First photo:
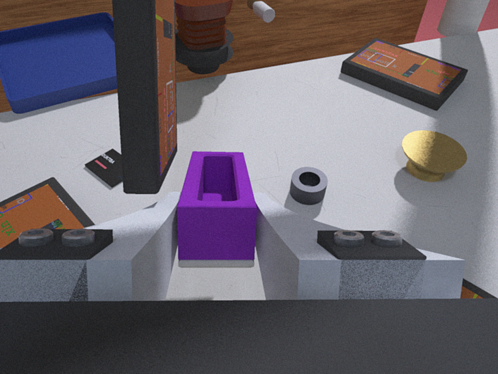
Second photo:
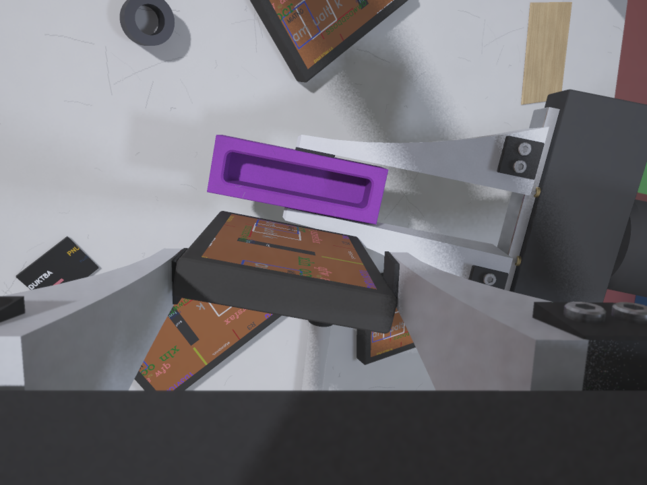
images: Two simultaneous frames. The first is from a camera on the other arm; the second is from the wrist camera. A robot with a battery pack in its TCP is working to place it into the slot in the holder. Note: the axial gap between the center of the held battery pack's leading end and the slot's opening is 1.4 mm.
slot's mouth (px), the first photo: (217, 172)
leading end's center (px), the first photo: (155, 168)
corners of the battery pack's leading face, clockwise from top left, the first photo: (154, 151), (176, 151), (156, 194), (124, 194)
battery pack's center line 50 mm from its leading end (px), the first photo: (150, 46)
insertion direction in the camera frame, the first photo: [-0.03, 0.95, 0.30]
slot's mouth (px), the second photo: (298, 180)
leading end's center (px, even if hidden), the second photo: (287, 236)
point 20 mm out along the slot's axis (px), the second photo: (298, 185)
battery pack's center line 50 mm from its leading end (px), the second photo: (287, 261)
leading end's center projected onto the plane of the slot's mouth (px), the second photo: (287, 235)
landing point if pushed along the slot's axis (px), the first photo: (155, 172)
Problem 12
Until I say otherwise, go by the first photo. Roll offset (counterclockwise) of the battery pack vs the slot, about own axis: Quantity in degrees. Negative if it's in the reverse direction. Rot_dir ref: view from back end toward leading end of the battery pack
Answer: 0
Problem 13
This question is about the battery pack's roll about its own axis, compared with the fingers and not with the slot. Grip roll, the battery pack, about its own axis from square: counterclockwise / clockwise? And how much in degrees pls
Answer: clockwise, 10 degrees
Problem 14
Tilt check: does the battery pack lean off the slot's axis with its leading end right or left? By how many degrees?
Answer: 0 degrees
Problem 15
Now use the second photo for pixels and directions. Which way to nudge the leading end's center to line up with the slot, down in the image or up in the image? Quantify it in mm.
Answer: up, 26 mm
